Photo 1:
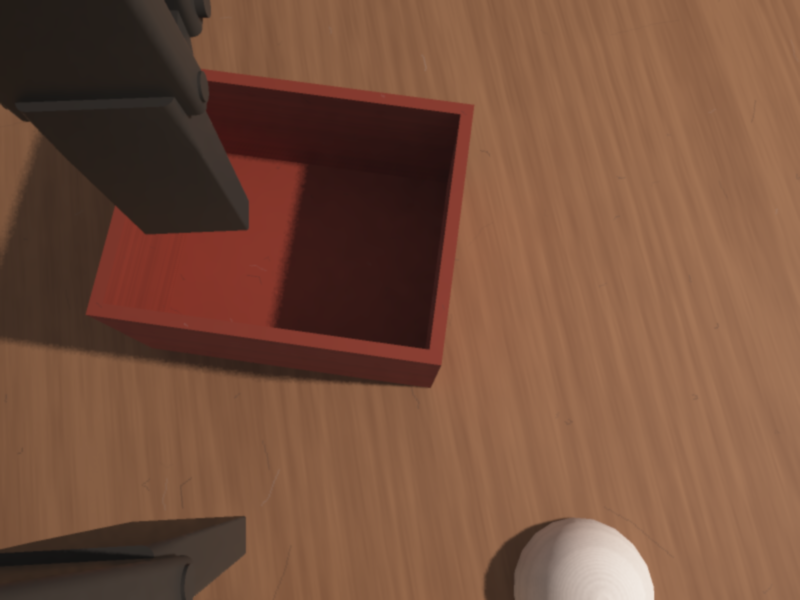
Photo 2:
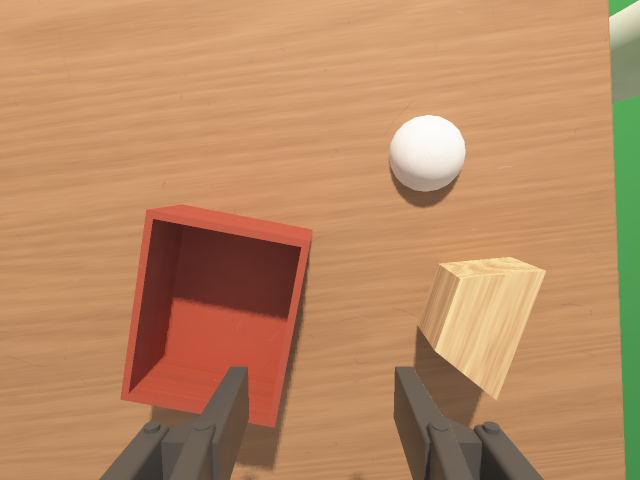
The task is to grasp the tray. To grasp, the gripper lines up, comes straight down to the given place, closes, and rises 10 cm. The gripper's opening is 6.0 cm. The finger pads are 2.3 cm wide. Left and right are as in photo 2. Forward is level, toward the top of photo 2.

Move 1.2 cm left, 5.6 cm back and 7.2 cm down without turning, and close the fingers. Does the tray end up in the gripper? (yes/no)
no

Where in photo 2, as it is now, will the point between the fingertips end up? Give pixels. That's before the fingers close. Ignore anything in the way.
[301, 421]

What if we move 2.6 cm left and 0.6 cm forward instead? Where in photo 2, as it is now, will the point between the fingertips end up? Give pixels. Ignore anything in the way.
[259, 379]

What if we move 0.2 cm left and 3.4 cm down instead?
[317, 358]

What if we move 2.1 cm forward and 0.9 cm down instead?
[321, 335]

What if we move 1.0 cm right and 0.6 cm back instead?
[345, 406]
